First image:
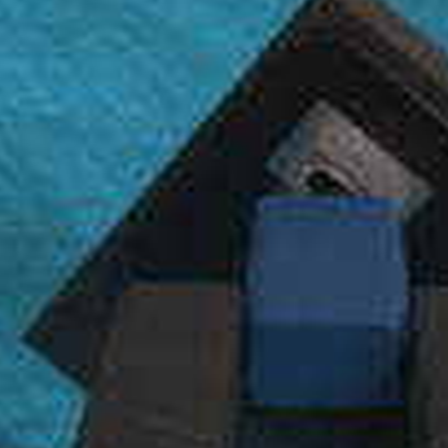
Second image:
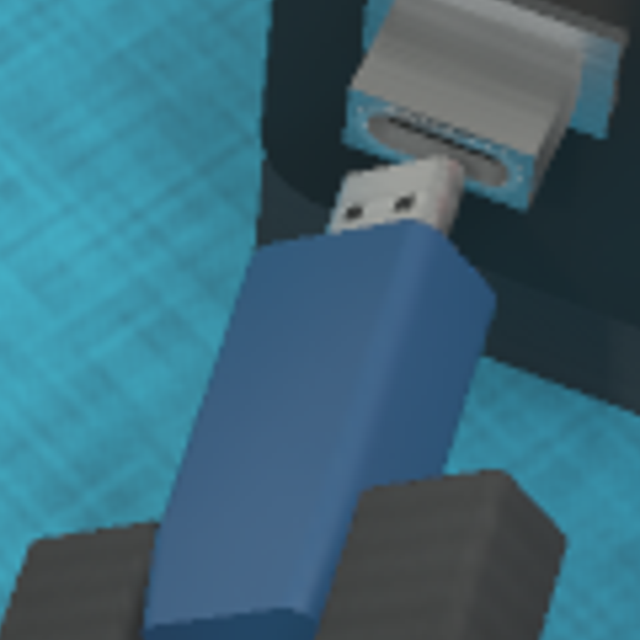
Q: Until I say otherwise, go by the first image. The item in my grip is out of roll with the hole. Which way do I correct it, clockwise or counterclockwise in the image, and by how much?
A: Clockwise, by 39°.
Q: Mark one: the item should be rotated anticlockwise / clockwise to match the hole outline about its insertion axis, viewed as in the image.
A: clockwise
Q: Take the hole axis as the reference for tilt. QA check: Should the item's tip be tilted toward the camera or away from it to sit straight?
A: The tip should be tilted 2° away from the camera.
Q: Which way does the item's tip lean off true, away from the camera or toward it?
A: Toward
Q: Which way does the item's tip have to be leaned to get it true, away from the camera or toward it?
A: Away
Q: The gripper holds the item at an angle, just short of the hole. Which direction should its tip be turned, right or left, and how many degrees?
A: Right, 7 degrees
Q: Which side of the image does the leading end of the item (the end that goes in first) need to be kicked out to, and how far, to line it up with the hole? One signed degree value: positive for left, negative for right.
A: -7°
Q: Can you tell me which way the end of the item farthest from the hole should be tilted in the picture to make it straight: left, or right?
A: Left
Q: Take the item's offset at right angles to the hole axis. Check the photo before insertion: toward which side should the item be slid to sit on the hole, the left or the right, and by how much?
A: The right, 1.2 mm
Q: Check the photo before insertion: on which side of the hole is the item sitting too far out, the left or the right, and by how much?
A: The left, 1.2 mm
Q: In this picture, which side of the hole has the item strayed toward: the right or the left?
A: It has strayed toward the left.
